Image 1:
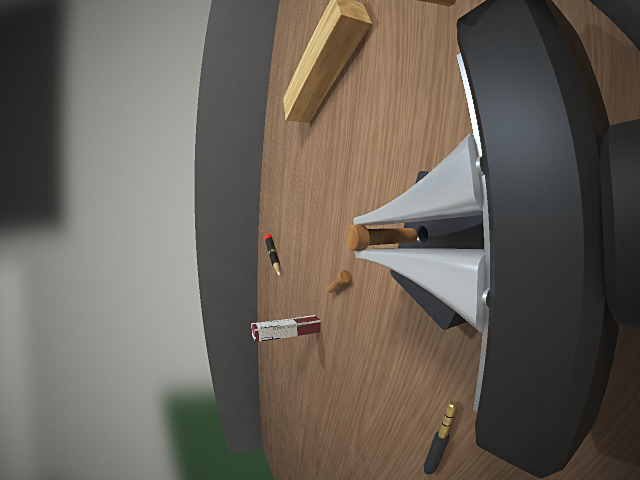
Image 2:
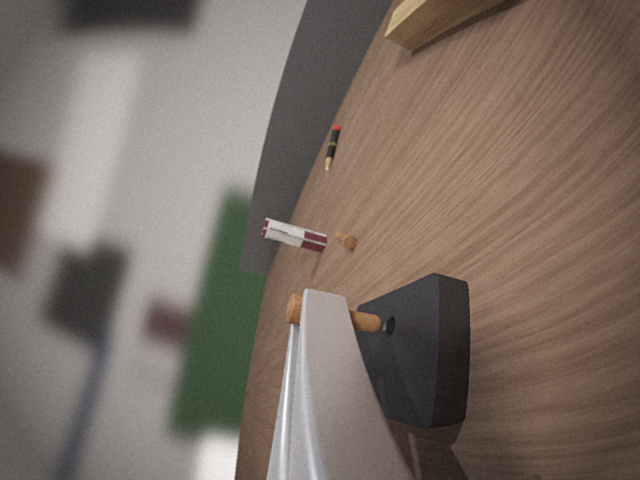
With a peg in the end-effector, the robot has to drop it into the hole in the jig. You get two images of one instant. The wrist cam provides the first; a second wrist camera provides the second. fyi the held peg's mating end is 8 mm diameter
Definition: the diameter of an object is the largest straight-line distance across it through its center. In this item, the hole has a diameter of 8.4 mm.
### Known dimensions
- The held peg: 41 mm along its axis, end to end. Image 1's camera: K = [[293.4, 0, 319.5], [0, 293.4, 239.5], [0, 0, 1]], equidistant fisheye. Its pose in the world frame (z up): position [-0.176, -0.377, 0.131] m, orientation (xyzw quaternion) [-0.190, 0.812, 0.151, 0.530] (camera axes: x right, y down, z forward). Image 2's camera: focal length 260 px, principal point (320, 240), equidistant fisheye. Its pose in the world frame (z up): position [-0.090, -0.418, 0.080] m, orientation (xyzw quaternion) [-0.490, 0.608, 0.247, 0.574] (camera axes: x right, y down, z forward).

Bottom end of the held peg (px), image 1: (415, 235)
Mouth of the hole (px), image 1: (421, 234)
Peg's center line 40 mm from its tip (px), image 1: (352, 237)
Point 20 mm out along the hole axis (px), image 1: (393, 235)
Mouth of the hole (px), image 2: (389, 326)
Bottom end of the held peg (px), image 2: (380, 324)
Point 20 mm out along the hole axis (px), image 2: (349, 319)
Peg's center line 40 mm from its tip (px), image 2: (291, 308)
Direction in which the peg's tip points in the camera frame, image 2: [0.94, 0.26, 0.22]
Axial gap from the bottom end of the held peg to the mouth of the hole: 4.7 mm
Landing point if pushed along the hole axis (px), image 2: (389, 326)
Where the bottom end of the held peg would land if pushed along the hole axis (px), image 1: (421, 234)
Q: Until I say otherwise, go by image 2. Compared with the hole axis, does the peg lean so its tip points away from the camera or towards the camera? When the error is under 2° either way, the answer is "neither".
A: neither
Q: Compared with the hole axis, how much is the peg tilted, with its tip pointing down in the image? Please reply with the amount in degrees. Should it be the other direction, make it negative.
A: 0
